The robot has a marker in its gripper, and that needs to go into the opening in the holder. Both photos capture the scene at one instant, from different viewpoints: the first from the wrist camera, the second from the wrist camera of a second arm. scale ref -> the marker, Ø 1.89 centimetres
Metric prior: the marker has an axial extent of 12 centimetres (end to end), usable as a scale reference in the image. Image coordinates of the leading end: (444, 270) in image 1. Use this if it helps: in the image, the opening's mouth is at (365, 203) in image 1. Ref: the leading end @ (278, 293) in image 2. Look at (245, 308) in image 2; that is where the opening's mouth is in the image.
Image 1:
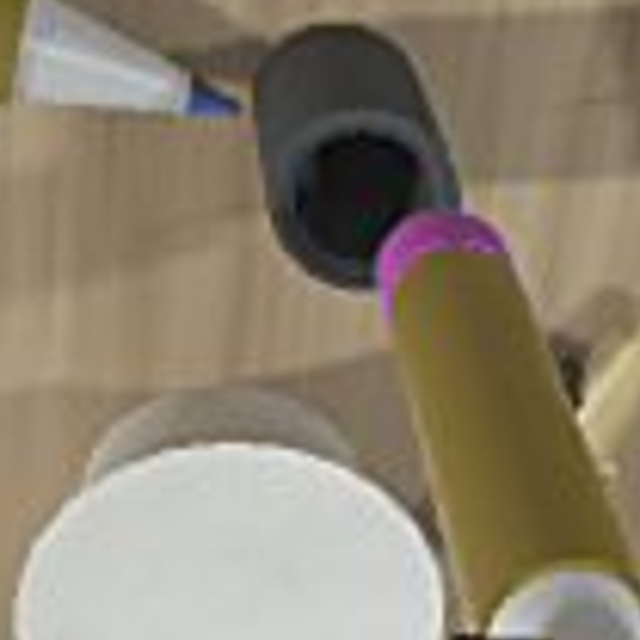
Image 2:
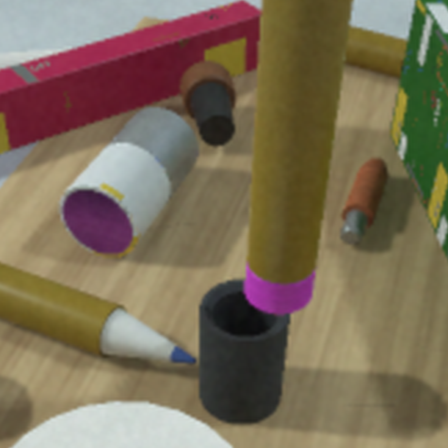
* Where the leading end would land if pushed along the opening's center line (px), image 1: (432, 236)

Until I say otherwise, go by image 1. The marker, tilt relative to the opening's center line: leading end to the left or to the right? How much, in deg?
0 degrees

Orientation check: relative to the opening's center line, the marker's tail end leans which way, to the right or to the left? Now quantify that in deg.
0 degrees

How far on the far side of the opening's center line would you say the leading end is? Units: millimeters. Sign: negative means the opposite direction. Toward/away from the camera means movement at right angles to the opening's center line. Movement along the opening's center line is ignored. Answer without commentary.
7

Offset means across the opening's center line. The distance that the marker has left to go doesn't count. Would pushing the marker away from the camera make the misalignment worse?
Yes

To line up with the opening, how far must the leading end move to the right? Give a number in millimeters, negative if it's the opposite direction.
-8

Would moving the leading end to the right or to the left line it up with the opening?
Left
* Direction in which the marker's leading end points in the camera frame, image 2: [0.01, 0.70, 0.71]
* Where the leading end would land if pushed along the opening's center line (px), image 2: (275, 323)
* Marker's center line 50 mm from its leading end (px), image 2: (293, 138)
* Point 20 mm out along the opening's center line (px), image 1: (381, 262)
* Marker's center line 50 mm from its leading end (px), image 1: (503, 448)
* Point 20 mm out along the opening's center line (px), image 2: (248, 257)
